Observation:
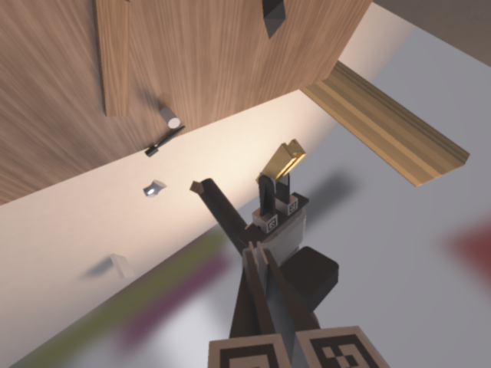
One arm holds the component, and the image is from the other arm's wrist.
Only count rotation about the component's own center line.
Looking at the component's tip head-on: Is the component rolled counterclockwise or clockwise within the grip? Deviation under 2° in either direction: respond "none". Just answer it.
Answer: Clockwise
